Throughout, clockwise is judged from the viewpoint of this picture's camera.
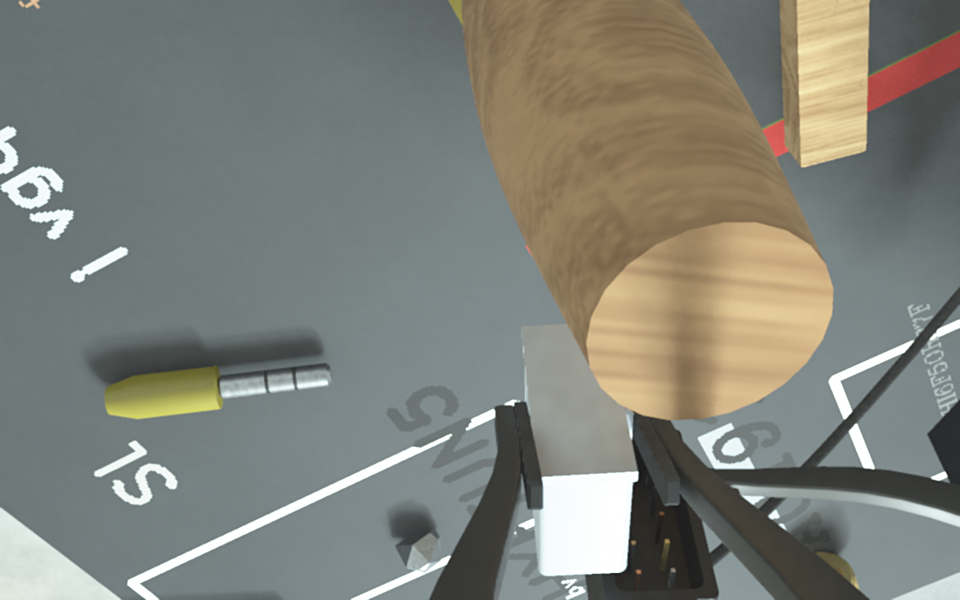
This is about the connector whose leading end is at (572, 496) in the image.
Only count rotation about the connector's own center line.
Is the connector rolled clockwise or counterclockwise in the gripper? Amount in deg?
clockwise, 0.1°
